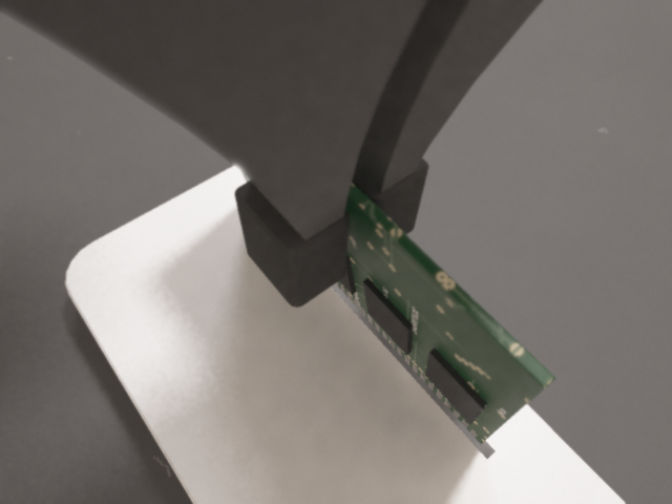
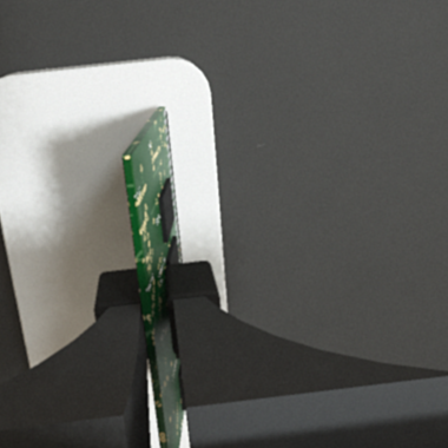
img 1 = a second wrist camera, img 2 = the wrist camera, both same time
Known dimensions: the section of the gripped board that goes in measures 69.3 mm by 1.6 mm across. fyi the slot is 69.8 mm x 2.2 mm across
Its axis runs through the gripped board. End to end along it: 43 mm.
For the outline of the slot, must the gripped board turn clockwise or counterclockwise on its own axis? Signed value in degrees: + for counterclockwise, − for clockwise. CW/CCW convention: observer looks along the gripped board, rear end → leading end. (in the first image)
0.0
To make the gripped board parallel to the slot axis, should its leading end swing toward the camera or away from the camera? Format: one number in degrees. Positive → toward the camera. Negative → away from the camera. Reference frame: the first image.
7.3
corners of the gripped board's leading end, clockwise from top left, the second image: (159, 112), (165, 111), (191, 356), (185, 356)
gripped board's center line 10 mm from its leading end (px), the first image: (347, 274)
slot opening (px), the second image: (176, 246)
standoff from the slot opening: 2.5 mm
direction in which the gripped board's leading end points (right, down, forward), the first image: [0.11, 0.45, 0.89]
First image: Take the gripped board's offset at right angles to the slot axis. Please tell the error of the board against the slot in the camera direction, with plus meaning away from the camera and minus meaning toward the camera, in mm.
+1.4 mm
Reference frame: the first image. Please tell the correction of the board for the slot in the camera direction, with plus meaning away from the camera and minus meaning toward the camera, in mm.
-1.4 mm
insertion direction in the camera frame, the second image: [-0.06, -0.30, 0.95]
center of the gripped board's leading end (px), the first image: (351, 295)
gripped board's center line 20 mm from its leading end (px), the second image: (166, 280)
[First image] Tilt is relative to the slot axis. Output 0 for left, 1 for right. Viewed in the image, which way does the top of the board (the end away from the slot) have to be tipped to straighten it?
1
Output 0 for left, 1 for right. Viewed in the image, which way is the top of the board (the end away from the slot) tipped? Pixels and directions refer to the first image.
0
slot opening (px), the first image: (358, 308)
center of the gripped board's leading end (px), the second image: (176, 243)
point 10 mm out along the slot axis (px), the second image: (179, 263)
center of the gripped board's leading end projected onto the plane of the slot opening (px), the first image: (351, 301)
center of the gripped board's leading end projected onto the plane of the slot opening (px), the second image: (175, 239)
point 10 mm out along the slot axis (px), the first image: (361, 283)
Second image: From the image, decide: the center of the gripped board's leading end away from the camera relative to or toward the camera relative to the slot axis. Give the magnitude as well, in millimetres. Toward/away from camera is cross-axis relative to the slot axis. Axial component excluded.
2.0 mm toward
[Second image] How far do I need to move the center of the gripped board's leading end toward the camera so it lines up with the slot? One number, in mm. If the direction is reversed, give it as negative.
-2.0
